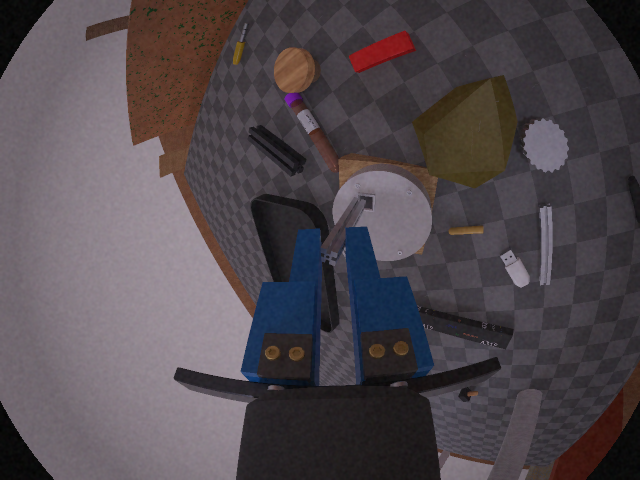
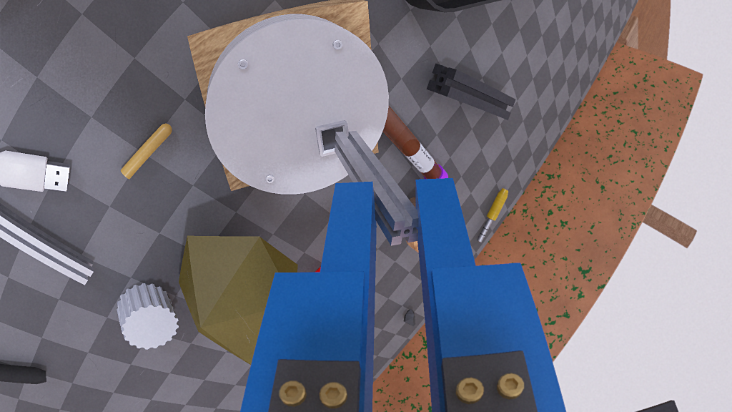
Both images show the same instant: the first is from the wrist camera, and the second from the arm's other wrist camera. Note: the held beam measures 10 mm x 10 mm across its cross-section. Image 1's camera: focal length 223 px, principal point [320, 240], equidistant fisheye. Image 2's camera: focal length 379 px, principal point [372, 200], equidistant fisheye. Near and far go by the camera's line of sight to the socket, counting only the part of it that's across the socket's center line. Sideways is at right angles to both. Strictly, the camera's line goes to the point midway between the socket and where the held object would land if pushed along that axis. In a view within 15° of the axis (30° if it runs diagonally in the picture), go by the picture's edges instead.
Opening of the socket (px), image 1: [365, 202]
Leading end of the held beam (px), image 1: [358, 204]
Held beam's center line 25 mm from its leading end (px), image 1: [350, 218]
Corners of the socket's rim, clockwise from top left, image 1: [359, 196], [372, 197], [371, 209], [359, 207]
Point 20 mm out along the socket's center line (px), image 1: [359, 213]
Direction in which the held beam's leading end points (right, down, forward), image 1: [0.39, -0.55, 0.74]
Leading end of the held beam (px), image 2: [345, 141]
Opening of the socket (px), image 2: [333, 139]
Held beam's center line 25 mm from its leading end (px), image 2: [362, 166]
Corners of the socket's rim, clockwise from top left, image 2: [321, 132], [343, 127], [345, 146], [324, 151]
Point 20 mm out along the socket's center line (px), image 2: [345, 158]
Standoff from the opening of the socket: 4.1 mm
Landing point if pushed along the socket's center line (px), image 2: [342, 137]
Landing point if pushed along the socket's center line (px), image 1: [360, 201]
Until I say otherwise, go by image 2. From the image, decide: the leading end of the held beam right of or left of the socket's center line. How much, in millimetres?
4.5 mm right
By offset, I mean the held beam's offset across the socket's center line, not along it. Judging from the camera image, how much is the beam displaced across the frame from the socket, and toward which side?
4.5 mm toward the right
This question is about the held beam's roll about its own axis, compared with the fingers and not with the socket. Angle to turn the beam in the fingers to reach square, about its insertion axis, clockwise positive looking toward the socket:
-10°
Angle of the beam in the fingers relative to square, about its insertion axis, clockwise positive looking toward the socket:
+10°
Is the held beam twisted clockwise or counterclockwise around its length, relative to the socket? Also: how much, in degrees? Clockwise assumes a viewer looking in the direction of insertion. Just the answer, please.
10° clockwise
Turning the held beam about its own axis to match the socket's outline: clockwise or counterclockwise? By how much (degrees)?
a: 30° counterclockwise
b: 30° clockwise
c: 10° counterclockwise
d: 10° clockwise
c
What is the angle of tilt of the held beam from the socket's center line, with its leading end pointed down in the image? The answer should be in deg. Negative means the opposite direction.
0
